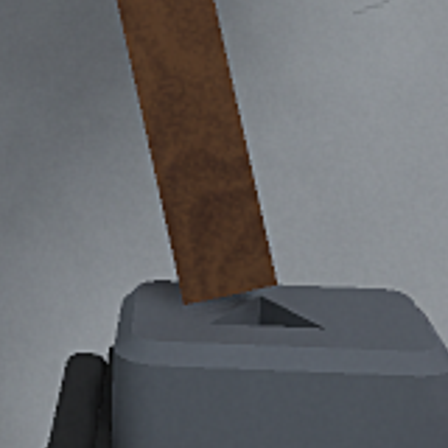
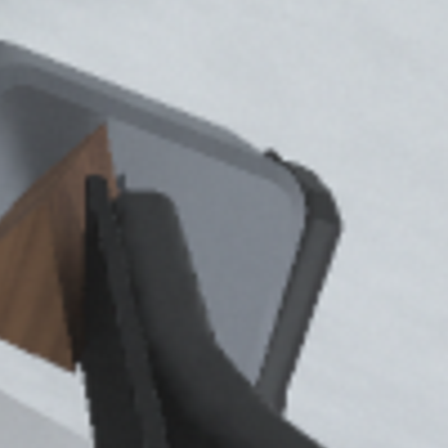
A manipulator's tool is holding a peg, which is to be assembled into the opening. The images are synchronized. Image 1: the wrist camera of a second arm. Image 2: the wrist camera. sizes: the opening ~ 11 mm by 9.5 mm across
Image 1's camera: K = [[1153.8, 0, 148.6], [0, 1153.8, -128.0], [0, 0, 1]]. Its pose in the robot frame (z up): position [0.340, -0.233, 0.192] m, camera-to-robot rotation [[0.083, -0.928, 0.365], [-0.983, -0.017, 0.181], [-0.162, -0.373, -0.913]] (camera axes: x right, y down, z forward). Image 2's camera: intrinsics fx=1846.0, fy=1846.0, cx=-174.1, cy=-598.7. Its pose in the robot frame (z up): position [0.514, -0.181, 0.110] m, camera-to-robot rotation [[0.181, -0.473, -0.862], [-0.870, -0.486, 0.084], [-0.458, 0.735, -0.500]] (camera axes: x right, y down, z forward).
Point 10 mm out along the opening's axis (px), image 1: [266, 210]
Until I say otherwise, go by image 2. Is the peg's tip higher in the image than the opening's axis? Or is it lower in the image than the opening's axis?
Higher
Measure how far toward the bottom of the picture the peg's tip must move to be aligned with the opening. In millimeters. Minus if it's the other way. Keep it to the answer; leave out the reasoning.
+5.3
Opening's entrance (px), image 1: [264, 315]
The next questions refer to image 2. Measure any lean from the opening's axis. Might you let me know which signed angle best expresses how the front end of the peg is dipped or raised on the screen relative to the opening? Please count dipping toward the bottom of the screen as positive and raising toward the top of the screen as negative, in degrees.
+4°
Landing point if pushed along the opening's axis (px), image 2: [82, 179]
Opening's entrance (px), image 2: [100, 243]
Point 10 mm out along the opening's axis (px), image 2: [121, 270]
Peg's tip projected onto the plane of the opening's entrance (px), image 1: [229, 299]
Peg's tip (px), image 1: [229, 286]
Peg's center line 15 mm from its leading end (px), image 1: [197, 139]
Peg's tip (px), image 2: [84, 182]
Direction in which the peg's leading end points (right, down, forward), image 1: [0.22, 0.98, -0.04]
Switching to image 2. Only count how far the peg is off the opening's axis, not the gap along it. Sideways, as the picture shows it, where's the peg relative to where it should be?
Too far left
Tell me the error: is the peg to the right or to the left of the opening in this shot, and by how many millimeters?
To the left, 1.4 millimeters
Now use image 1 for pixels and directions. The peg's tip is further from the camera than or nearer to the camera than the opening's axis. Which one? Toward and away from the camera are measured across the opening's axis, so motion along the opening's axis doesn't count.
Further
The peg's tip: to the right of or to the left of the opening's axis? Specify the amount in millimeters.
3.5 mm left
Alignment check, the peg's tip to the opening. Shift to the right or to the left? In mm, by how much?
3.5 mm right
